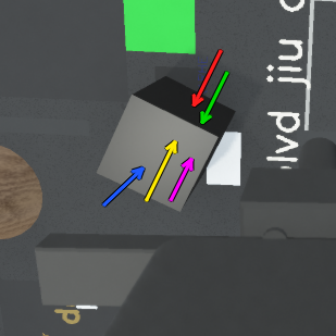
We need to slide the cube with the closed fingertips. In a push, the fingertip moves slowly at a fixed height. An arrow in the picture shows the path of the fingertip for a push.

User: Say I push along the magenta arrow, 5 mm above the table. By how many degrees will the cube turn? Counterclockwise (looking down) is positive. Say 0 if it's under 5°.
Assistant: 27
